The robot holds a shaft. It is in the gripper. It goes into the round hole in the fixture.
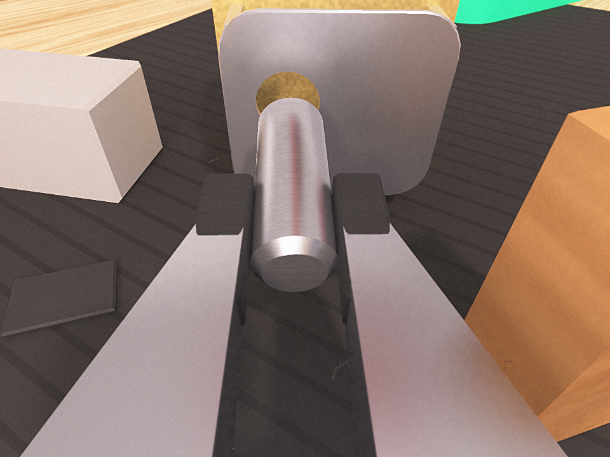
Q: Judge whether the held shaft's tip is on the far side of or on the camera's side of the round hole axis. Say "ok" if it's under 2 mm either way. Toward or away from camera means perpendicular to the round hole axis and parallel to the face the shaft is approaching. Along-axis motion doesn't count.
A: ok
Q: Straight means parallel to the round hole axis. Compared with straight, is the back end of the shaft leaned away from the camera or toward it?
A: Away from the camera
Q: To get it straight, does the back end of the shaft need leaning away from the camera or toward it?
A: Toward the camera
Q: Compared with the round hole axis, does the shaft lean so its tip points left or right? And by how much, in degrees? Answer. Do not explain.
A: Left, 1°
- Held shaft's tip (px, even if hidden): (290, 121)
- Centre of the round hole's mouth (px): (287, 103)
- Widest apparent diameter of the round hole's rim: 64 px
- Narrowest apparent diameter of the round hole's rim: 59 px
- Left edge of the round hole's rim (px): (255, 102)
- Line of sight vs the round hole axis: 27°
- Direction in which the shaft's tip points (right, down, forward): [-0.04, -0.76, 0.65]
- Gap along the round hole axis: 8.9 mm
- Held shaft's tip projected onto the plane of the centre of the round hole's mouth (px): (290, 103)
